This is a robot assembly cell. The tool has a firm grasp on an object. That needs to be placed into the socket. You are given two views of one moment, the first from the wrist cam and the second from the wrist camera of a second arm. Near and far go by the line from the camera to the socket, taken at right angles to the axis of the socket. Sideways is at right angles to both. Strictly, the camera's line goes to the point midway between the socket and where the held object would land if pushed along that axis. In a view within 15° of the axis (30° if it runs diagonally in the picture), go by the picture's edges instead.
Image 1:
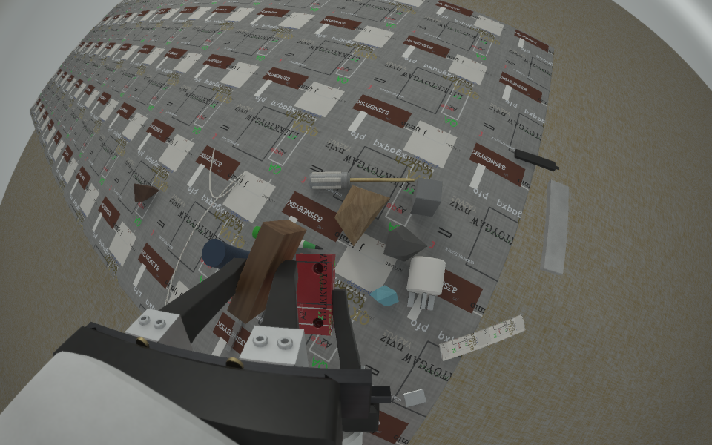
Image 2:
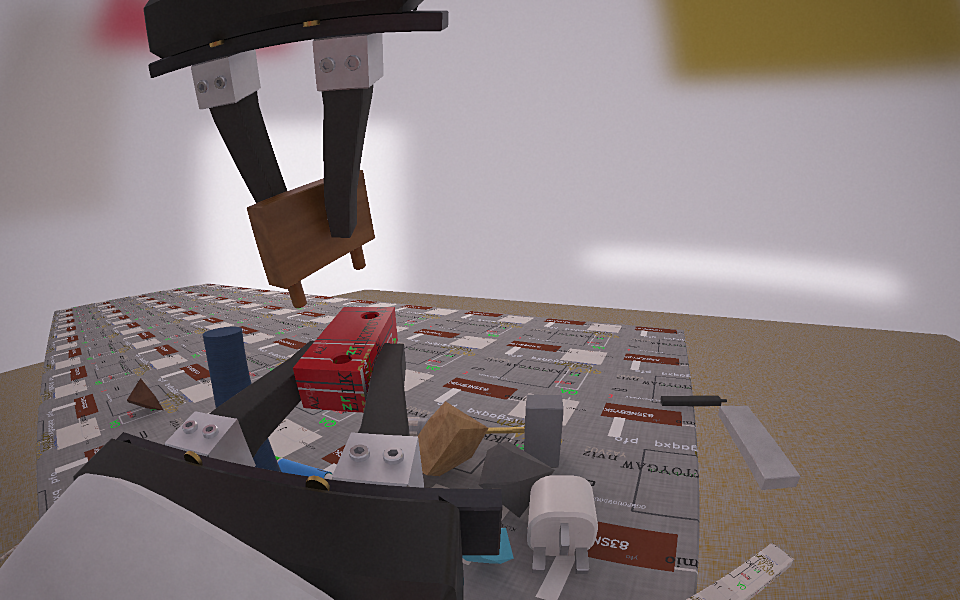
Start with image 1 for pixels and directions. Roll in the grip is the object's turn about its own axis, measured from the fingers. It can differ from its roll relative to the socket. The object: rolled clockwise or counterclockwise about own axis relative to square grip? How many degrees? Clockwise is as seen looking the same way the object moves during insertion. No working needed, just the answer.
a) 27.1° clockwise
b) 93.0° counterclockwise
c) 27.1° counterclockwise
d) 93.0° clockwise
a
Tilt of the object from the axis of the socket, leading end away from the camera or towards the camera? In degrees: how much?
towards, 7.5°
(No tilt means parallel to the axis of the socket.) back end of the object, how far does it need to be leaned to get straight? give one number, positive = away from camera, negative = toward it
-7.5°
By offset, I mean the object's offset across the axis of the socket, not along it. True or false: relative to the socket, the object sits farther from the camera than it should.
True
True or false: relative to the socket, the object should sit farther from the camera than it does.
False
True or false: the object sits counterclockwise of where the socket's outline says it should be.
False.
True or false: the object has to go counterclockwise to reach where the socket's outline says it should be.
True.
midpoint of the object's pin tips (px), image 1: (286, 260)
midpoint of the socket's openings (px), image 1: (317, 296)
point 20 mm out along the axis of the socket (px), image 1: (310, 301)
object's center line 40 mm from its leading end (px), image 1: (256, 274)
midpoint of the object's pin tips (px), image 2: (331, 285)
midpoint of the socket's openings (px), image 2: (357, 334)
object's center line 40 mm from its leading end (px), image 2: (310, 195)
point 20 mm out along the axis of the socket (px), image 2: (350, 283)
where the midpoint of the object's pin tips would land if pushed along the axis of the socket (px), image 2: (335, 310)
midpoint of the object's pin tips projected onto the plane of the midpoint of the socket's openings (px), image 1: (292, 260)
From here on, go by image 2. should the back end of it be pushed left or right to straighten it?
right
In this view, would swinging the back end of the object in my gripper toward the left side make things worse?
Yes
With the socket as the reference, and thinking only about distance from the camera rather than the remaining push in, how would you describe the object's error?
Further from the camera than the target
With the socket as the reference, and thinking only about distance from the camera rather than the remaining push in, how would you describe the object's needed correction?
Closer to the camera
